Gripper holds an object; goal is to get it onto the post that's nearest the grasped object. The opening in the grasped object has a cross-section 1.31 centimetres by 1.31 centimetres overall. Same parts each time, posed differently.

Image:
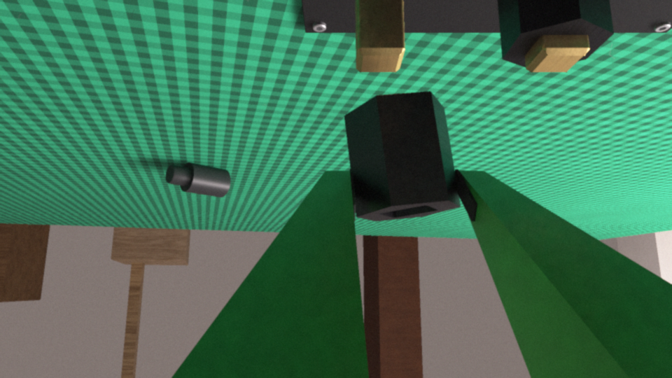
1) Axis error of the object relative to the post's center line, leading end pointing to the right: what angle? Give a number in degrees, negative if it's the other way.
-6
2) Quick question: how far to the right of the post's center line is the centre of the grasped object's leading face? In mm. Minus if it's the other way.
+3.8
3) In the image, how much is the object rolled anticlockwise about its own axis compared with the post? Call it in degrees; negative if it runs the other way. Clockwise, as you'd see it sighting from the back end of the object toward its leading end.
+26
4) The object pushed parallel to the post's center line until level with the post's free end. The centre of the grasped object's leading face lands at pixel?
(393, 70)
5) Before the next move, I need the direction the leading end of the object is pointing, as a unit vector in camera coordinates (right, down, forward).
[-0.11, -0.97, 0.21]

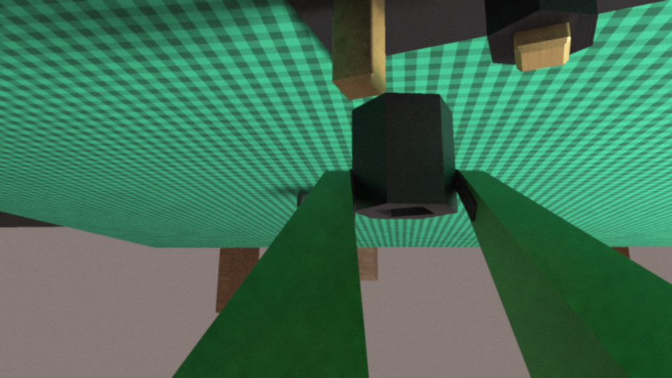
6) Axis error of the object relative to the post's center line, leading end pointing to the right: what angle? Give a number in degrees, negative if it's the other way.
-1
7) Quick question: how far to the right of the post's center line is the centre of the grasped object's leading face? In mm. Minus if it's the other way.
+12.3
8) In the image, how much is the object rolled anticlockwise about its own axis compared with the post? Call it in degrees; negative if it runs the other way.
+3
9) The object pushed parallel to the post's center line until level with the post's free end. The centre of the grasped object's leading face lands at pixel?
(401, 85)
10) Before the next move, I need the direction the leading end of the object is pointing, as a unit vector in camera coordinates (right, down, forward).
[0.00, -0.98, 0.21]
